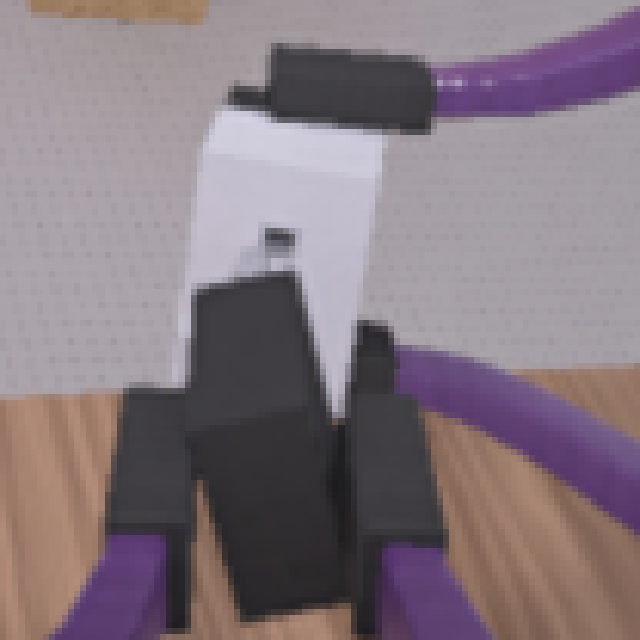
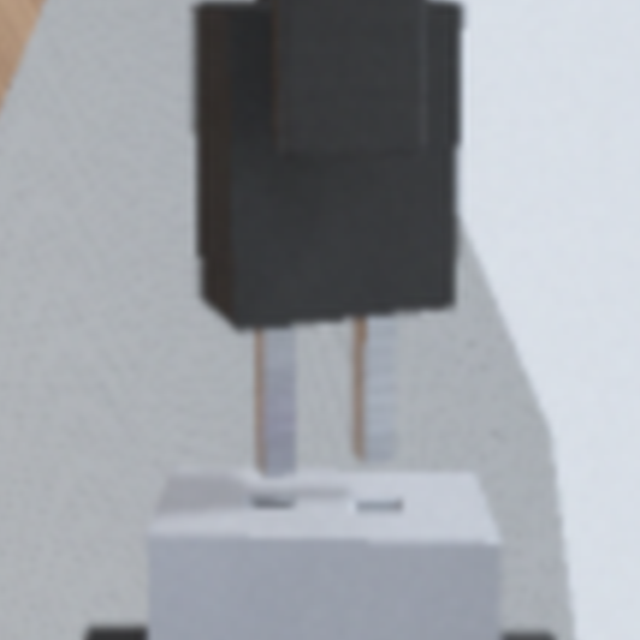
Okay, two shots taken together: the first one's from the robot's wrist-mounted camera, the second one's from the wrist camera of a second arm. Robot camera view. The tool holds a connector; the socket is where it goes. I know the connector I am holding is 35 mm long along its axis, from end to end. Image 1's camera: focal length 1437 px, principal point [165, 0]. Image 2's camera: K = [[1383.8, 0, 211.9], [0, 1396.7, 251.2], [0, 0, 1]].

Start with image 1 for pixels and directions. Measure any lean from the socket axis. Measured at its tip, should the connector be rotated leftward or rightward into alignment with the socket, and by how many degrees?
Rightward, 8°
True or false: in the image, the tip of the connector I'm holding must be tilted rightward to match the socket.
True
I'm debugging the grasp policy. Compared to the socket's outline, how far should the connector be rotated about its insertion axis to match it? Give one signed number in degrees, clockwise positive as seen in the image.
21°
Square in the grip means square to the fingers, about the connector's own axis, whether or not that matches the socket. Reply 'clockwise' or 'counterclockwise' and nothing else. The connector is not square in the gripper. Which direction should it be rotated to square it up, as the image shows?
clockwise
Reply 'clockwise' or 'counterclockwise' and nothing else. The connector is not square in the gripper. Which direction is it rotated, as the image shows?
counterclockwise
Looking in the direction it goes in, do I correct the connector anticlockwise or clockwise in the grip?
clockwise
